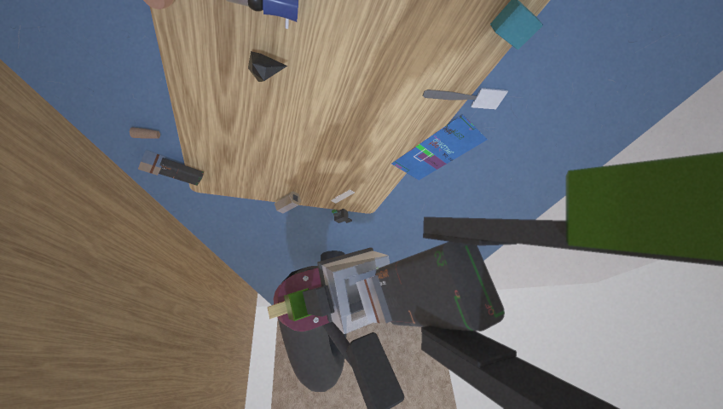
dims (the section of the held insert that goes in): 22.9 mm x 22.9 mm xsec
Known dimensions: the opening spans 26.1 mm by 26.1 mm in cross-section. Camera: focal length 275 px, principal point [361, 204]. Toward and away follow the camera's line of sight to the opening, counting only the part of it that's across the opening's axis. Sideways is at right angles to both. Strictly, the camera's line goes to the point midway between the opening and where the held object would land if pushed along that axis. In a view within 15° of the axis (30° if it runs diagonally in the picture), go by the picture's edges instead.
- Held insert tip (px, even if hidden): [378, 295]
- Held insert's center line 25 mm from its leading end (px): [397, 292]
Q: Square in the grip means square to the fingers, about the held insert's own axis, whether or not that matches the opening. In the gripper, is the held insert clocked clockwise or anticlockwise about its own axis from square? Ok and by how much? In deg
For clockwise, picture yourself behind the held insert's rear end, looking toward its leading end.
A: Anticlockwise, 14 degrees
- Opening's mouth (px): [367, 293]
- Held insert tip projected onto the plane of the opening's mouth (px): [368, 289]
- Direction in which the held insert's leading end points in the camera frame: [-0.34, 0.35, 0.87]
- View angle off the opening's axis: 31 degrees
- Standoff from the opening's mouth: 13.2 mm
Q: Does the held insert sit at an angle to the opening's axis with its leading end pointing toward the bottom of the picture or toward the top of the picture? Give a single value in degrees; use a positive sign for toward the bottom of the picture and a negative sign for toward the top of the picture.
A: 14
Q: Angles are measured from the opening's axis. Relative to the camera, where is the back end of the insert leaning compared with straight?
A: Toward the camera
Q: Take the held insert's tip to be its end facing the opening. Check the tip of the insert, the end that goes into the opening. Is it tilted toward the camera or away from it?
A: Away from it
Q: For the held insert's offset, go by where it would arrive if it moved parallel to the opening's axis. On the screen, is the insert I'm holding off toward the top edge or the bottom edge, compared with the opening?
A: top
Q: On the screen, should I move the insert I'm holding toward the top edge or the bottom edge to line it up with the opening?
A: bottom
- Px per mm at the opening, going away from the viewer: 1.4
